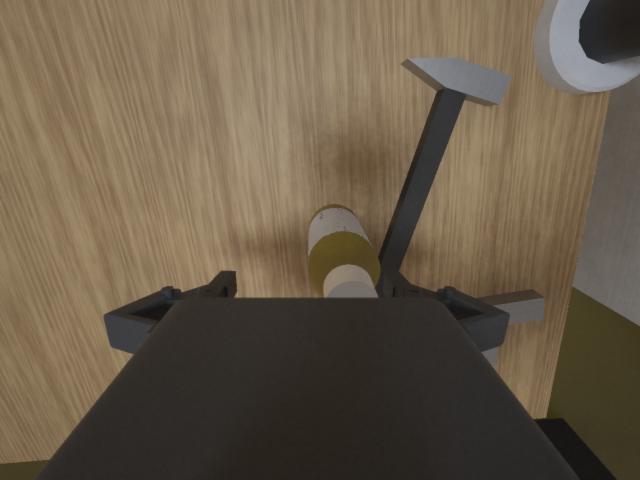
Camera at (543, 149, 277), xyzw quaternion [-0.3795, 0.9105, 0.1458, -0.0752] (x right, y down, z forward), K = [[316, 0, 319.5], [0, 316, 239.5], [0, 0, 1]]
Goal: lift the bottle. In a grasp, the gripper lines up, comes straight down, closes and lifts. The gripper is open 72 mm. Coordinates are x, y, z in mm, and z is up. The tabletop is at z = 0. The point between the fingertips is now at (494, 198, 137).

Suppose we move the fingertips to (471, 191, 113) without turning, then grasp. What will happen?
It's held firmly, and lifts cleanly.

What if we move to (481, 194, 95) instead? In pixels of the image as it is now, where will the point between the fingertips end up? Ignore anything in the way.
(329, 260)

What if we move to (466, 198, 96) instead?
(342, 280)

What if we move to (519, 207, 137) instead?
(260, 259)

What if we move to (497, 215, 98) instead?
(287, 268)
